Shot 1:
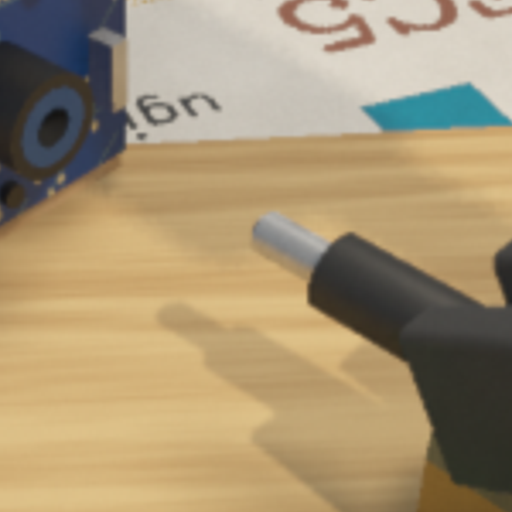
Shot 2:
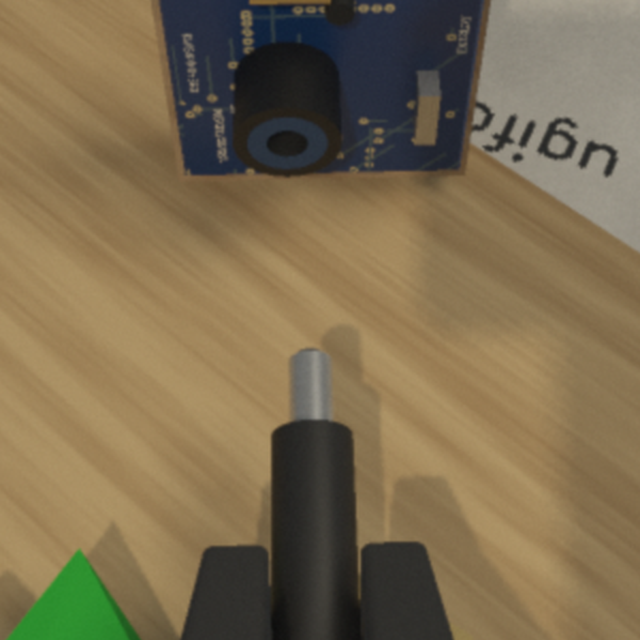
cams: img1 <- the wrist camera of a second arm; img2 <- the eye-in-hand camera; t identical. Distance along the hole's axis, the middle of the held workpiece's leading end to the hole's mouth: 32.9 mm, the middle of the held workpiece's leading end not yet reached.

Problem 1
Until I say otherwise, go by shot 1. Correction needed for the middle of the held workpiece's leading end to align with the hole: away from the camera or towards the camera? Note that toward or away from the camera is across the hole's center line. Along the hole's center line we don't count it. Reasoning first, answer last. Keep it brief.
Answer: Shot 1: tip at [260, 229], hole at [53, 127]
Shot 2: tip at [310, 354], hole at [287, 143]
Let g be the gap along the axis, d the offset away from shot 1's camera, and s the offset downward in shot 1
s ≈ -0.9 mm
In shot 1 it looks 27.7 mm out along the axis: 0.79 g + 0.61 d = 27.7
In shot 2 it looks 2.6 mm across the axis (right is positive): 0.73 d - 0.68 s = 2.6
Solving: g = 33.0 mm, d = 2.7 mm
Answer: towards
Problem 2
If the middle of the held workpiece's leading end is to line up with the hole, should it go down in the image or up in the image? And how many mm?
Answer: down, 0.9 mm
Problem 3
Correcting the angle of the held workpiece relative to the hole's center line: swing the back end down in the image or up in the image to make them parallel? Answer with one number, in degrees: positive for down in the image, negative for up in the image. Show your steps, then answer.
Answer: Tip at [260, 229]
20 mm back along its center line: [397, 306]
If it were straight, that would be at [397, 301]
The difference has a component of 4.9 px down in the image
At about 8.85 px/mm, that's 4.9 / 8.85 = 0.6 mm
Its back end leans asin(0.6 / 20) = 2° that way, so its tip points up in the image
Answer: -2
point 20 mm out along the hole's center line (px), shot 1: [166, 187]
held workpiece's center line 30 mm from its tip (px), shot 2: [315, 592]
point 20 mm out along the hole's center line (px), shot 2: [288, 264]
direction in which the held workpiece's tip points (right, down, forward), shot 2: [-0.02, -0.86, 0.52]
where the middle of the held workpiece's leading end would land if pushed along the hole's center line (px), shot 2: [306, 148]
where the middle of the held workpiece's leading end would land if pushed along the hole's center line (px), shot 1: [67, 126]
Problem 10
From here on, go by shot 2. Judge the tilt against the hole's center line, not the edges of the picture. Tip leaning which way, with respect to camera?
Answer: Toward the camera.
